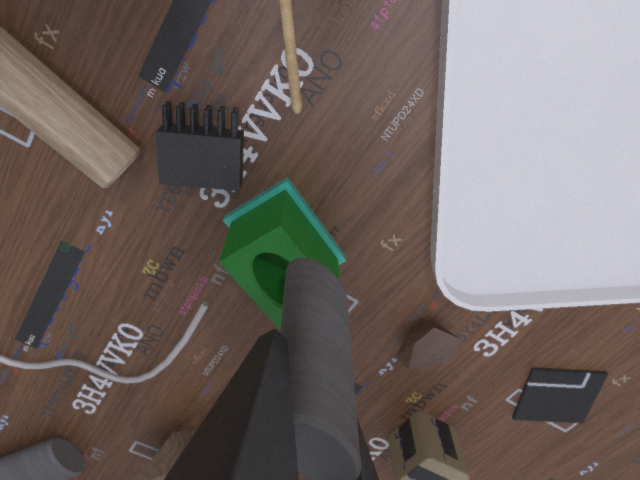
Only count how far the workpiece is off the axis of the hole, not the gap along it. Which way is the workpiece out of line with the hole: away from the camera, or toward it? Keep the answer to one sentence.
It is out of line toward the camera.
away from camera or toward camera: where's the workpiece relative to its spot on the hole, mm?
toward camera, 10.5 mm
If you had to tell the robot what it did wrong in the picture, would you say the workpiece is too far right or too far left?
I'd say it's too far right.
